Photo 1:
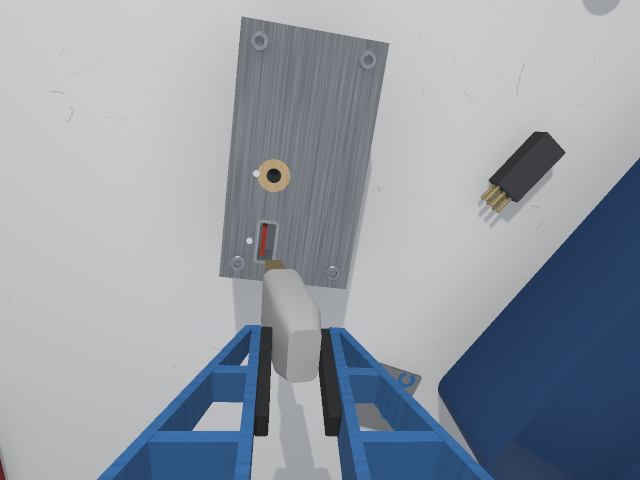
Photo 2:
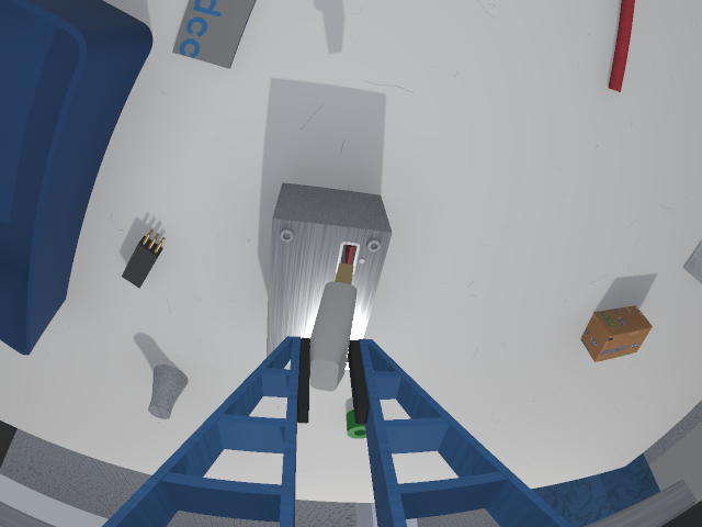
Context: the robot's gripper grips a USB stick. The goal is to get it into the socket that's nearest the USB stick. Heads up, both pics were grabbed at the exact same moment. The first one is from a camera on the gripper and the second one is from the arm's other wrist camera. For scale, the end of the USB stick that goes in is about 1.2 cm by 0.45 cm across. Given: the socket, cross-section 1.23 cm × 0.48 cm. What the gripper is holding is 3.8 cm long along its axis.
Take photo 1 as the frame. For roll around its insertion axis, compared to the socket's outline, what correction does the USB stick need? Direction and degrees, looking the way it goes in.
Clockwise 4°
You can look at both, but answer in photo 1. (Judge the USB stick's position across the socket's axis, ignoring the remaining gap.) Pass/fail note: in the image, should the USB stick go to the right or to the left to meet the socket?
To the left
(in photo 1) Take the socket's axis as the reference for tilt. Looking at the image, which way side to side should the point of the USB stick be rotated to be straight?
Right
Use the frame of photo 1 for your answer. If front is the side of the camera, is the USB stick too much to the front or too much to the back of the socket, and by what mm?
Too much to the back, 5 mm.
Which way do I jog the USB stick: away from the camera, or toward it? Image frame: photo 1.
toward
